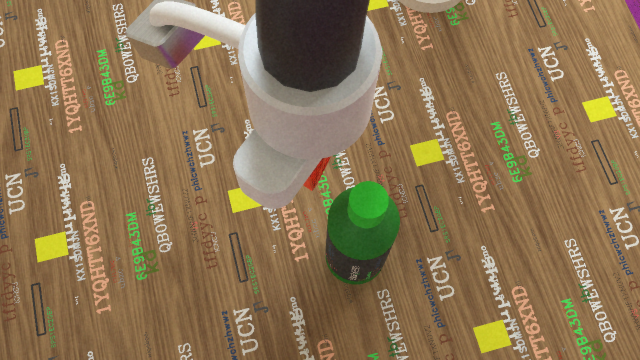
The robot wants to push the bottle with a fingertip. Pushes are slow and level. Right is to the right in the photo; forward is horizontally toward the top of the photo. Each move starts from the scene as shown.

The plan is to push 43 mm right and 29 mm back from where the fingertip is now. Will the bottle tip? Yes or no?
Yes

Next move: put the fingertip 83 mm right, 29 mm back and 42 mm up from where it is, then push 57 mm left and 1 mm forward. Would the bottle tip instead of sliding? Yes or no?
Yes

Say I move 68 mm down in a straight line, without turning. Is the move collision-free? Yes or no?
Yes
